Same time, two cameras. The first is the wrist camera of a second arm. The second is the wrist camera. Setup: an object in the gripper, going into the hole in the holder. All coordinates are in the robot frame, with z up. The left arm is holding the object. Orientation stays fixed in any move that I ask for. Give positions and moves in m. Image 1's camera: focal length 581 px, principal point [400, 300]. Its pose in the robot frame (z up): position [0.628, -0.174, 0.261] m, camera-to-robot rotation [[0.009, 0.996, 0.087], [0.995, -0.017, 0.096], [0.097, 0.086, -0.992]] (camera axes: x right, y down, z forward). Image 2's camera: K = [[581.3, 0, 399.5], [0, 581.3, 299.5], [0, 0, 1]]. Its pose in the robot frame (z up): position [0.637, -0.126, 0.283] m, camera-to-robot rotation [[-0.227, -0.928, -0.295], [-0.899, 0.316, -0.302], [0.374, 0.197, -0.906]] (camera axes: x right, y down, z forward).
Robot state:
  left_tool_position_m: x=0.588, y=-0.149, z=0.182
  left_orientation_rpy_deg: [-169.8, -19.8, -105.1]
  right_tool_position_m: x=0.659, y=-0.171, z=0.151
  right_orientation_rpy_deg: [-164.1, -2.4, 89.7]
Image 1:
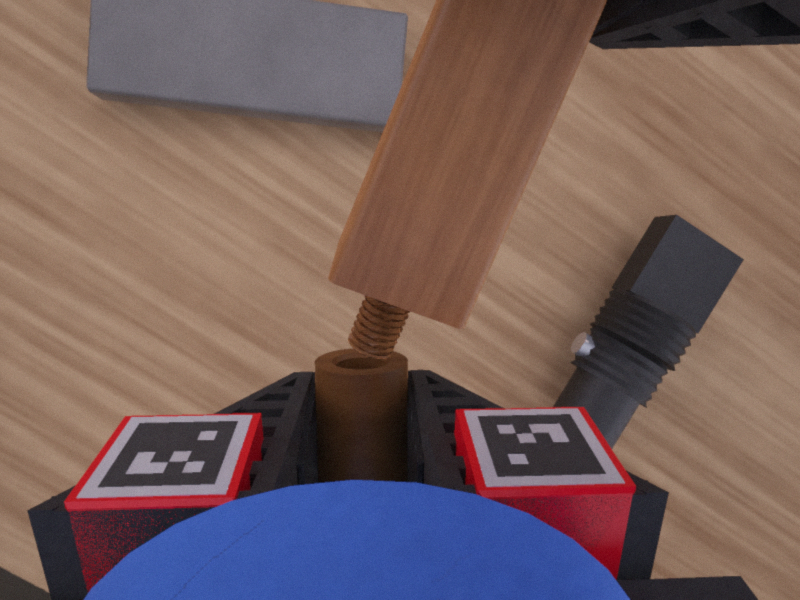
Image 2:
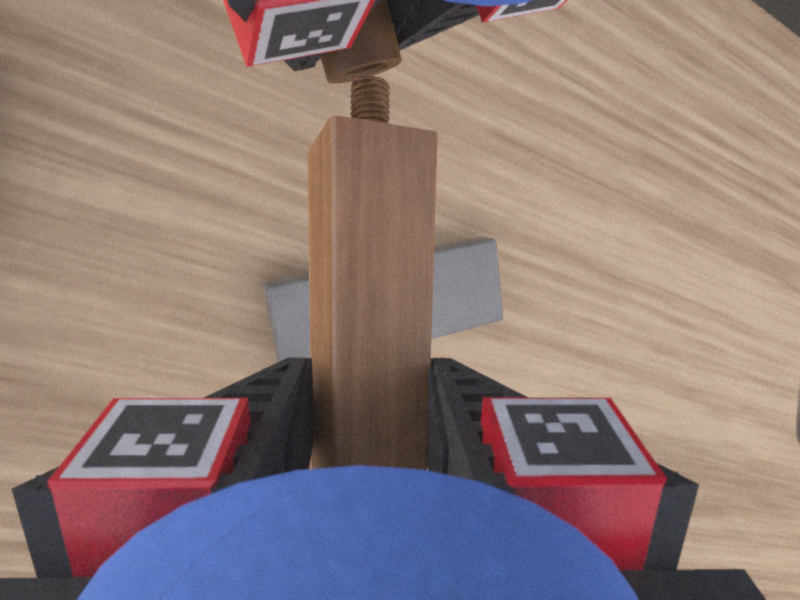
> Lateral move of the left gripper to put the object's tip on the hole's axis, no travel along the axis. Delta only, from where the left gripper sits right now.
x=0.000, y=-0.001, z=-0.004
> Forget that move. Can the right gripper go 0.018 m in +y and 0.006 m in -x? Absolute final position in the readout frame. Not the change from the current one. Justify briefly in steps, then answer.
Now at x=0.659, y=-0.171, z=0.151
Move by x=-0.006, y=0.018, z=0.000
x: 0.659 - 0.006 = 0.653
y: -0.171 + 0.018 = -0.153
z: 0.151 + 0.000 = 0.151
=> x=0.653, y=-0.153, z=0.151
